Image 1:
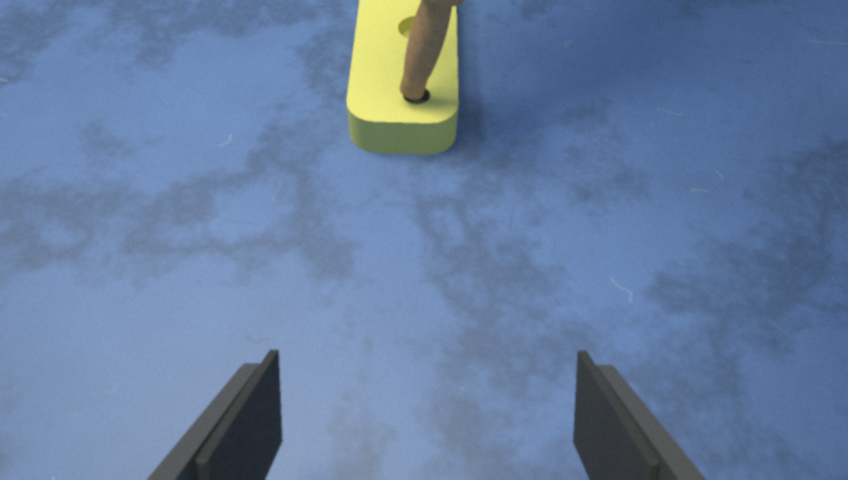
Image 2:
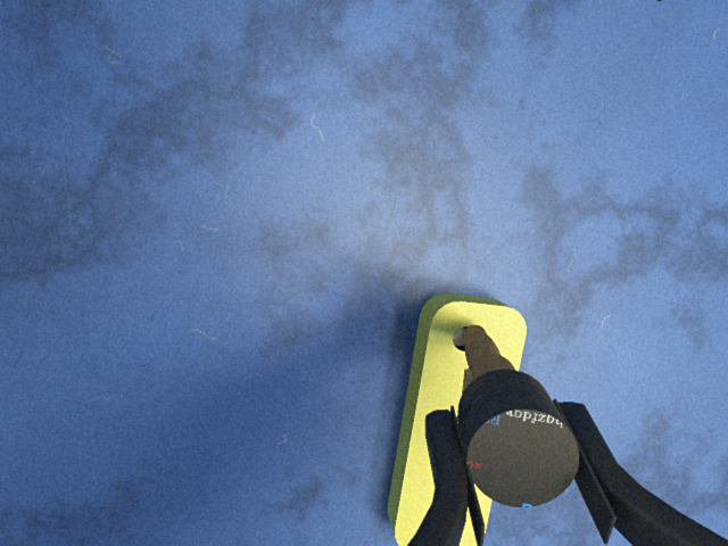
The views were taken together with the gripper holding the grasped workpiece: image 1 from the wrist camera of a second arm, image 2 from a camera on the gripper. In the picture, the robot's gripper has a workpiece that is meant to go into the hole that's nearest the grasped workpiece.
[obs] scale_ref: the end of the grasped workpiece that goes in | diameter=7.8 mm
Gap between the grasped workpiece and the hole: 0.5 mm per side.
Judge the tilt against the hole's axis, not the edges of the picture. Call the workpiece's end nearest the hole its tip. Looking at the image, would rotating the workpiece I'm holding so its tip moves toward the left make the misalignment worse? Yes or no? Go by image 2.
No

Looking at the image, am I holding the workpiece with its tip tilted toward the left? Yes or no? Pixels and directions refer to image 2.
No

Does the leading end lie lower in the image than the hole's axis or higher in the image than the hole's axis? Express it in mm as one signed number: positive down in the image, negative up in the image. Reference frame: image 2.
-2.3

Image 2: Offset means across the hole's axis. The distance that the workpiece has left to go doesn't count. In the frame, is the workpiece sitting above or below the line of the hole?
Above

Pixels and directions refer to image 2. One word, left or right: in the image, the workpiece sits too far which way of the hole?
right

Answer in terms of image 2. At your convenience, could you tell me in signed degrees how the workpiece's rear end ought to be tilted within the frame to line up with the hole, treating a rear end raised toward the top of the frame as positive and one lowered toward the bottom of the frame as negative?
+2°

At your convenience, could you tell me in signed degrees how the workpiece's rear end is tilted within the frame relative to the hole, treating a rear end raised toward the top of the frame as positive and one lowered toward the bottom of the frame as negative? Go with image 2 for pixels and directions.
-2°
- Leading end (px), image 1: (411, 91)
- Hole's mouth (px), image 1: (416, 94)
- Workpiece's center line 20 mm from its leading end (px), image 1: (427, 36)
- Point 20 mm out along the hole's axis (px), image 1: (417, 41)
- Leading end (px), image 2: (474, 335)
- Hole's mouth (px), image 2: (465, 339)
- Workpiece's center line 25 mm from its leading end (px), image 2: (486, 364)
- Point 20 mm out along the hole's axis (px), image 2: (488, 358)
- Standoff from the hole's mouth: 3.3 mm
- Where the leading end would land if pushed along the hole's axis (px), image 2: (471, 332)
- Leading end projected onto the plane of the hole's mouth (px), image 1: (411, 100)
